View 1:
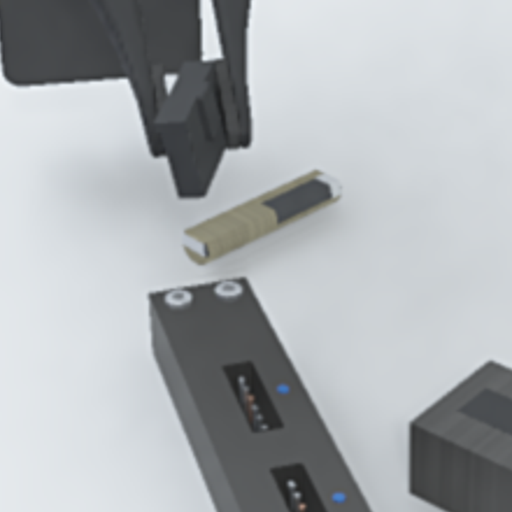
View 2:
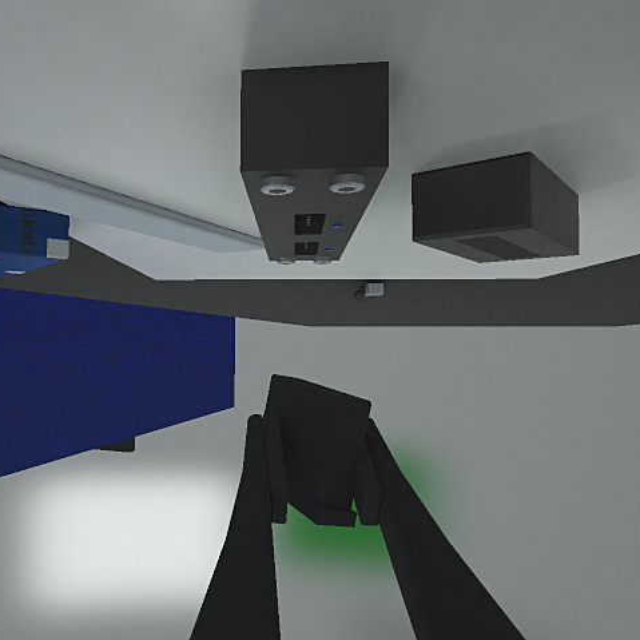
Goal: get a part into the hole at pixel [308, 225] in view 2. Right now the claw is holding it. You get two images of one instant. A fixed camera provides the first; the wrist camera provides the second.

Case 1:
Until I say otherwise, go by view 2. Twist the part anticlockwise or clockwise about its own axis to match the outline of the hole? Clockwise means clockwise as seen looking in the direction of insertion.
anticlockwise
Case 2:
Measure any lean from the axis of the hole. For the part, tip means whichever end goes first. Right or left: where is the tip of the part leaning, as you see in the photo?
right
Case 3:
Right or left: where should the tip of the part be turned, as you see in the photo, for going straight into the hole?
left
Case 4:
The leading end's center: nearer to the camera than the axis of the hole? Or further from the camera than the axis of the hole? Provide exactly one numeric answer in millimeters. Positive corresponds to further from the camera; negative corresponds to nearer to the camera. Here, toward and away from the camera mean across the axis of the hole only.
-31.0
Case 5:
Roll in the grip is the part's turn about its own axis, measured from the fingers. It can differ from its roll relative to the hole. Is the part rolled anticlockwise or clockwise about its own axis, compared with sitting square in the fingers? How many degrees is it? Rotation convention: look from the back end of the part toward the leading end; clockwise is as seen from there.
clockwise, 22.4 degrees
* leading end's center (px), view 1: [205, 168]
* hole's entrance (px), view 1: [252, 395]
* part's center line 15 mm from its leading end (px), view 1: [187, 100]
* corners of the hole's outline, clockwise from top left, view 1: [221, 365], [251, 360], [285, 427], [252, 433]
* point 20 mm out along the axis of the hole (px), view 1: [248, 302]
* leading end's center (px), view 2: [317, 386]
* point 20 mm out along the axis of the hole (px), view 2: [308, 321]
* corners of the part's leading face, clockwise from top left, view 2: [270, 373], [299, 378], [373, 401], [339, 396]
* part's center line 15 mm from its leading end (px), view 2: [298, 482]
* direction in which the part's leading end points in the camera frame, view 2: [0.19, -0.98, 0.01]
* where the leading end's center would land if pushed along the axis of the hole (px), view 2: [317, 185]
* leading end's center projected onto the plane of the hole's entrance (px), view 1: [212, 305]
